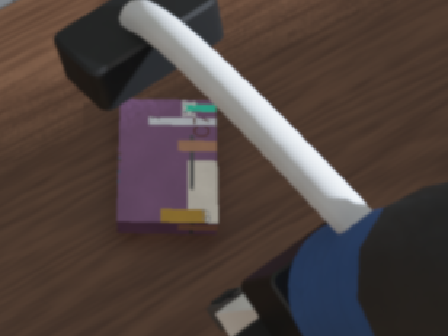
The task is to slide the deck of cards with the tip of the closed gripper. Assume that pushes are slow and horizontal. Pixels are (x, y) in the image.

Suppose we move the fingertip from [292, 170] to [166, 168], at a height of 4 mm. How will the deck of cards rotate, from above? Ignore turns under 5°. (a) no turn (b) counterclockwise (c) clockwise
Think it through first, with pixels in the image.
In the image, it goes mostly left.
The center of mass is at [167, 165].
The push's line passes through the center of mass.
Pushing left, through the center of mass, slides it with almost no turn.
Answer: a
